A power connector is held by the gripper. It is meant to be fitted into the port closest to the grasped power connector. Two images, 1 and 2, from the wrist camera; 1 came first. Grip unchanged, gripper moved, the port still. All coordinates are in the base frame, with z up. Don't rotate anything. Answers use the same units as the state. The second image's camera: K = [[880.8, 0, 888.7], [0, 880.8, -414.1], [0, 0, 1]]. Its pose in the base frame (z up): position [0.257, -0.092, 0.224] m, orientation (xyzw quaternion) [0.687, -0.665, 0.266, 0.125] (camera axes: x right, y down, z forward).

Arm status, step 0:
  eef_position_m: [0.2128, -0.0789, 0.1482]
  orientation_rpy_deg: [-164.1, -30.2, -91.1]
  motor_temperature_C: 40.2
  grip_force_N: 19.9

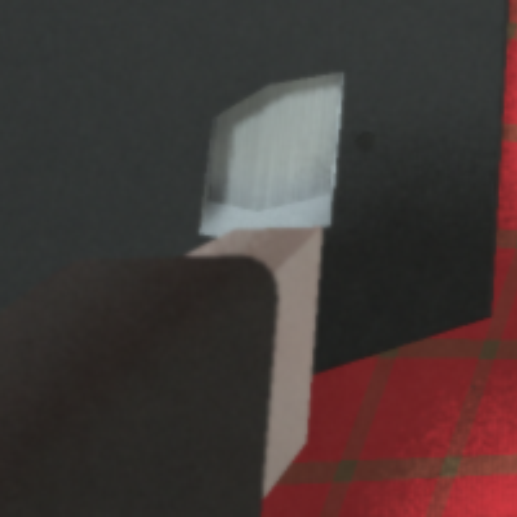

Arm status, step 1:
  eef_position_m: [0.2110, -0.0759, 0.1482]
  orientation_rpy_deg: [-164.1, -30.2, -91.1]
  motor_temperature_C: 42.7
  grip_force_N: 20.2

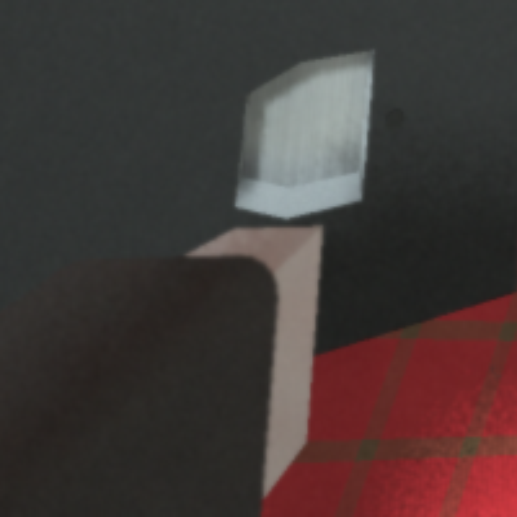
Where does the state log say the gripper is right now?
[0.2110, -0.0759, 0.1482]
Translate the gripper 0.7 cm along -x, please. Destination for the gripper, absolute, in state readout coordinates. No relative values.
[0.2040, -0.0759, 0.1482]
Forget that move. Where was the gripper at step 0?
[0.2128, -0.0789, 0.1482]
